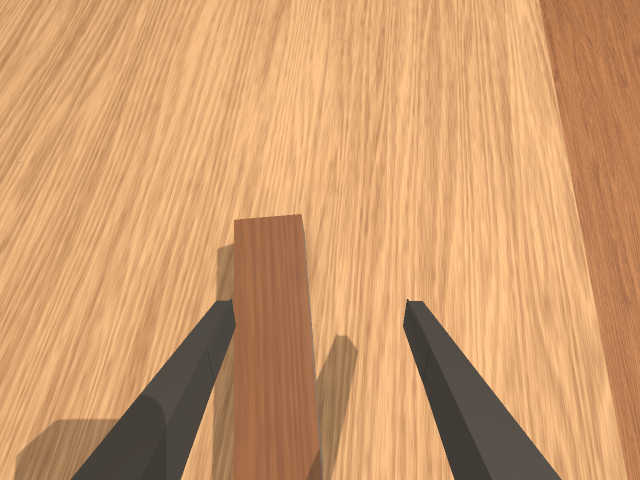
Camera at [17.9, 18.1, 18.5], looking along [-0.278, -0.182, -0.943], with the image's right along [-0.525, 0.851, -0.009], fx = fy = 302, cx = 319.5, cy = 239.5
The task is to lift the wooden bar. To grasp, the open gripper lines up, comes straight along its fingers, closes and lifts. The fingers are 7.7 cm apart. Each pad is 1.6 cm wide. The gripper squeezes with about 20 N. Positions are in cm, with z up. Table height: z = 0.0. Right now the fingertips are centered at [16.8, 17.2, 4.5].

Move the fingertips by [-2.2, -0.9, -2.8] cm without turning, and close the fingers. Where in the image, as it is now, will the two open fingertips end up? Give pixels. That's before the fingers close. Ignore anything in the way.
[259, 276] and [395, 276]

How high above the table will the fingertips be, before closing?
1.7 cm

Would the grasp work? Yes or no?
No

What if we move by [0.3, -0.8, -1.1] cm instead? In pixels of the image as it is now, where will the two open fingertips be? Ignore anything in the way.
[222, 311] and [380, 311]

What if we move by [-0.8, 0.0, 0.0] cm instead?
[244, 297] and [412, 297]

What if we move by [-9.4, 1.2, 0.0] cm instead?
[358, 170] and [504, 170]

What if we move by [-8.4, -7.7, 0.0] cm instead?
[214, 114] and [348, 113]

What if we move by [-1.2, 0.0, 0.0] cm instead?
[249, 290] and [416, 290]

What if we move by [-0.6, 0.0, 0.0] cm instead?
[242, 300] and [411, 300]

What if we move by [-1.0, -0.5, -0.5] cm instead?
[240, 289] and [401, 289]

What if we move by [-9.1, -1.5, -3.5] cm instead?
[314, 185] and [432, 185]
